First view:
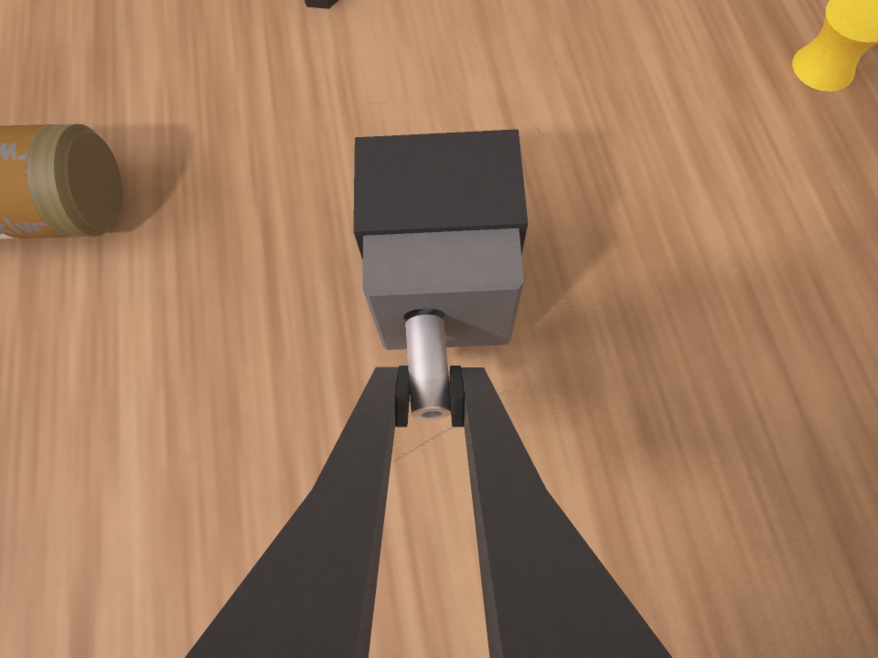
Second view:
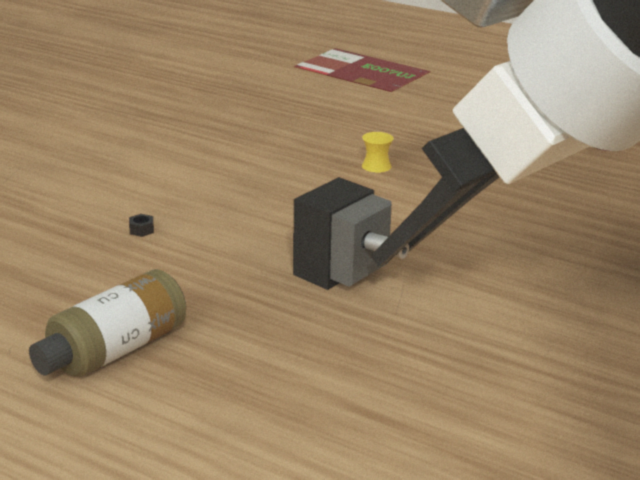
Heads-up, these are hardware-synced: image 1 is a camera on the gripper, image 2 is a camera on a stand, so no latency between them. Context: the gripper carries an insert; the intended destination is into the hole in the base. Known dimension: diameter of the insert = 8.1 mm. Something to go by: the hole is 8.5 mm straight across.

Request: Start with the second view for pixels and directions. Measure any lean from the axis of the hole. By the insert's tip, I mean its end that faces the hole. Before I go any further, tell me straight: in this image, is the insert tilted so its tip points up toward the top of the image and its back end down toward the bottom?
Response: No
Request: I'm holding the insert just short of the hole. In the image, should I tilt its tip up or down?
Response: Up
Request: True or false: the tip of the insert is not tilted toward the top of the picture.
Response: True
